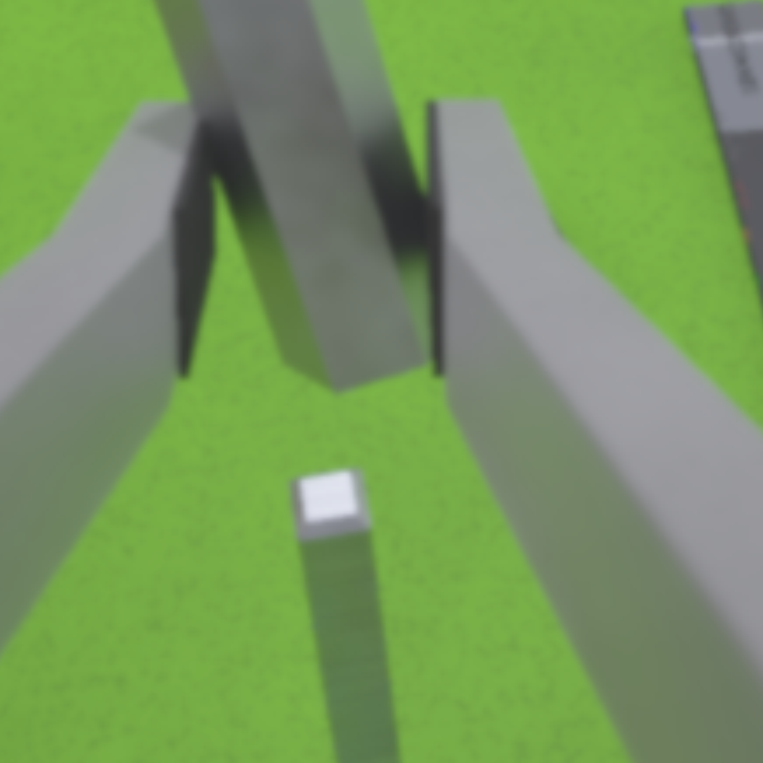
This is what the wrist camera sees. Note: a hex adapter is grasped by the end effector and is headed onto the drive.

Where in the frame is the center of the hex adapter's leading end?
(372, 339)
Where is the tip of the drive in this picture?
(328, 496)
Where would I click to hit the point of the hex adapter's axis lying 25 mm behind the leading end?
(269, 31)
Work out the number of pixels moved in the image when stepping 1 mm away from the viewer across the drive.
9.9
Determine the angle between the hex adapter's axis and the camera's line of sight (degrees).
58.7 degrees
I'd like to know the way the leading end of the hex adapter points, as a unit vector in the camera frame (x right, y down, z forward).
[0.27, 0.88, 0.38]
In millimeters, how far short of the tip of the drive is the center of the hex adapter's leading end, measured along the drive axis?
30.5 mm
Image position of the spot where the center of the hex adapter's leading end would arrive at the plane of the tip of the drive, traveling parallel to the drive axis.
(401, 582)
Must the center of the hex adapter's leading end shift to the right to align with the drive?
no
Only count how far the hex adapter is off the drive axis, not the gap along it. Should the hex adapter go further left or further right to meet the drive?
left
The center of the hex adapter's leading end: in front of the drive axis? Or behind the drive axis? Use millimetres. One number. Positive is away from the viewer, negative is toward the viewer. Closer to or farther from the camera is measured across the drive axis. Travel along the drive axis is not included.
-9.4
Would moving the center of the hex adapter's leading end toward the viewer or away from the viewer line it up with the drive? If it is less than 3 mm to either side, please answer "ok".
away
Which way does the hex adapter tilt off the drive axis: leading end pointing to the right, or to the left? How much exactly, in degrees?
right, 9.6 degrees
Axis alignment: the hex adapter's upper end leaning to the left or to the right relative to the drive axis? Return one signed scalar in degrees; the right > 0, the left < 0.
-9.6
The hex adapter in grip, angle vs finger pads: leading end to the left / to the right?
right
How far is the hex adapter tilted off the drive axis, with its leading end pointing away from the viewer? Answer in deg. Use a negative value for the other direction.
-18.4
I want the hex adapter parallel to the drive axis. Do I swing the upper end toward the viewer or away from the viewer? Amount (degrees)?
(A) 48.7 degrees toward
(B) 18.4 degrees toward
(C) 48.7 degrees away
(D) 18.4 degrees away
B
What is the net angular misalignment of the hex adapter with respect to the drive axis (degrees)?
20.7 degrees
